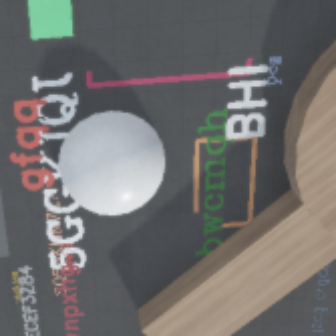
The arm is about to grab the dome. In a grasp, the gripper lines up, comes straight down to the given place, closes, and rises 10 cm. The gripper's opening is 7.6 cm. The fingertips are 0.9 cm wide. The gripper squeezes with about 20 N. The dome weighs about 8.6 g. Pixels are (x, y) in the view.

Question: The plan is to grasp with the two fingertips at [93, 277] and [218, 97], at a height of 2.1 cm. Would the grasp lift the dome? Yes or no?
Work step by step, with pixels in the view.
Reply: Way in: clear.
Between the pads: nothing. They close 0.3 cm short of it.
Answer: No
